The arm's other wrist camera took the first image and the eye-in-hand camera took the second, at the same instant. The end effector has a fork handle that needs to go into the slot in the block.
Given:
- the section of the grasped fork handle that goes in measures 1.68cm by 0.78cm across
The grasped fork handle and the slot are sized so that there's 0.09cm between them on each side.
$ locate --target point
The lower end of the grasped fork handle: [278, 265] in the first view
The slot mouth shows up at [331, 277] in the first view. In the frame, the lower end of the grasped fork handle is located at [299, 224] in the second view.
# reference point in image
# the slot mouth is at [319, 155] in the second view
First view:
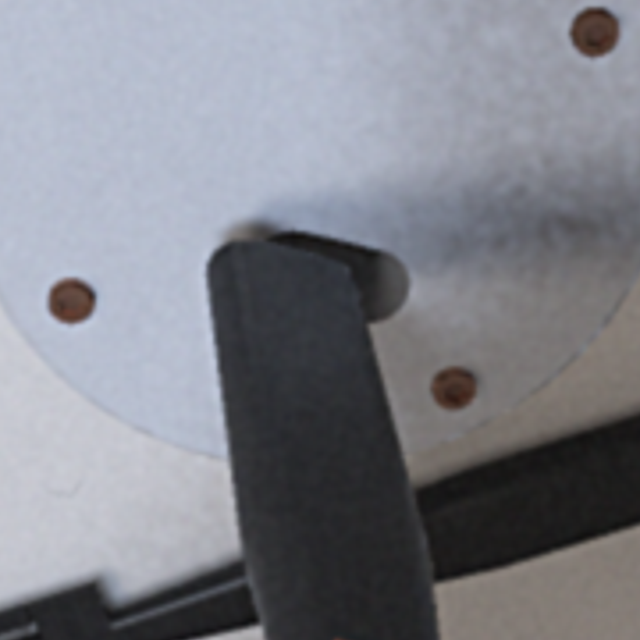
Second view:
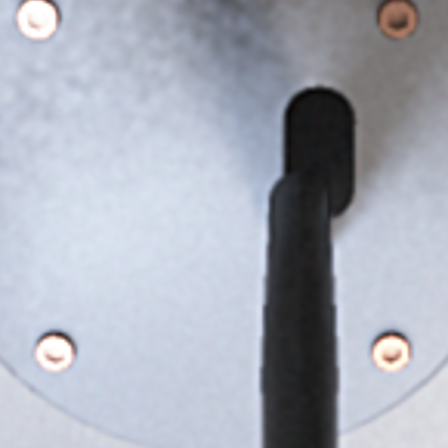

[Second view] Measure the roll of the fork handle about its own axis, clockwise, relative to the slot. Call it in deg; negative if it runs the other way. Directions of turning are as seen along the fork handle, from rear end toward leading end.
0
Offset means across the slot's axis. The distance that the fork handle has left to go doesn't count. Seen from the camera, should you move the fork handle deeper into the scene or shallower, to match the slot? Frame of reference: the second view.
Shallower
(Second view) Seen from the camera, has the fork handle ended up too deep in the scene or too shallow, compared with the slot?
Too deep
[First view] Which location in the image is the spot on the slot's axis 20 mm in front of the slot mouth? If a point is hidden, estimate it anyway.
[352, 364]
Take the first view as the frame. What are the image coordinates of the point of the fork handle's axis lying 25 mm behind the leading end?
[301, 378]
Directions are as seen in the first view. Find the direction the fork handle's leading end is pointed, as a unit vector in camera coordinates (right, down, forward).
[-0.13, -0.50, 0.86]
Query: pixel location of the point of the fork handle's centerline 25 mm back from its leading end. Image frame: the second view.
[299, 297]
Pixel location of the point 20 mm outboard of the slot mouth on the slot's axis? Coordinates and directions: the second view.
[320, 205]
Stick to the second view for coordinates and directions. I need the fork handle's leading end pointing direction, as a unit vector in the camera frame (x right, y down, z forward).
[0.00, -0.34, 0.94]
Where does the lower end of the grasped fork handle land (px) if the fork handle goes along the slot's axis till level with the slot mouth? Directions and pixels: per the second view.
[299, 209]
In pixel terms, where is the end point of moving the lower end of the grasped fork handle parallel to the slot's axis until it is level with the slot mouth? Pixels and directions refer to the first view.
[274, 242]
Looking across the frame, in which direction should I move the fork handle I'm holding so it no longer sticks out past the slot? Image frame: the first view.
To the right.
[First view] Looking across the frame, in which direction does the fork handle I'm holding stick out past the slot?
To the left.
